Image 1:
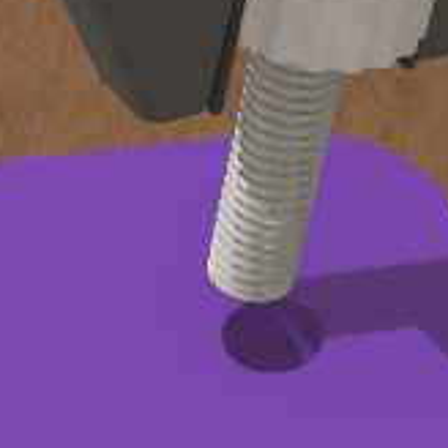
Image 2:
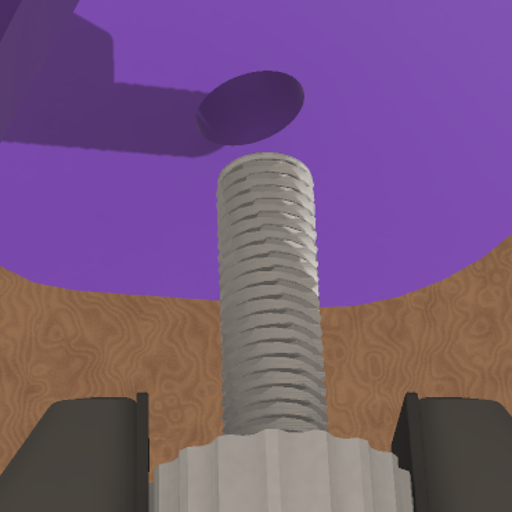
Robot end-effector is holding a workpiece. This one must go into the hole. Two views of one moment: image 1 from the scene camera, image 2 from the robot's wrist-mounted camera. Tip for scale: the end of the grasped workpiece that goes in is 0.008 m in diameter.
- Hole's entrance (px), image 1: (272, 335)
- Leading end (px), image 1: (250, 275)
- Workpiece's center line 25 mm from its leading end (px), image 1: (303, 37)
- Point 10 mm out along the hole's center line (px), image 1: (271, 254)
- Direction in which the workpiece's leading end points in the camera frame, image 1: [-0.21, 0.75, 0.63]
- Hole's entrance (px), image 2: (250, 109)
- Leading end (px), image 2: (264, 179)
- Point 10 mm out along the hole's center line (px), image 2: (283, 207)
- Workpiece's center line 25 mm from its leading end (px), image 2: (276, 452)
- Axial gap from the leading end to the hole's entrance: 4.8 mm
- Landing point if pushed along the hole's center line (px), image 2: (249, 134)
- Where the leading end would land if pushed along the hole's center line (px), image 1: (251, 313)
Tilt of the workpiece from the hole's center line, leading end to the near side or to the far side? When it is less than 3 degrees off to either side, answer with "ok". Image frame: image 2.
Far side
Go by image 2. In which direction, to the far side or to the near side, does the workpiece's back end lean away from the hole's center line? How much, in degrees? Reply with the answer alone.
Near side, 4 degrees
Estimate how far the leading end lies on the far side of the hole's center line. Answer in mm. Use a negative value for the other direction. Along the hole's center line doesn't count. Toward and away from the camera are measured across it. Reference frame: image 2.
+3.2
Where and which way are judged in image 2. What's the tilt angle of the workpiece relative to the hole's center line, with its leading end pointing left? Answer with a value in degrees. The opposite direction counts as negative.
-13
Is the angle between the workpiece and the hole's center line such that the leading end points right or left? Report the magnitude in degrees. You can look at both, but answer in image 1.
Left, 11 degrees
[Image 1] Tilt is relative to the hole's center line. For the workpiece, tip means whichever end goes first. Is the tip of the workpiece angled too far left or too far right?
Too far left
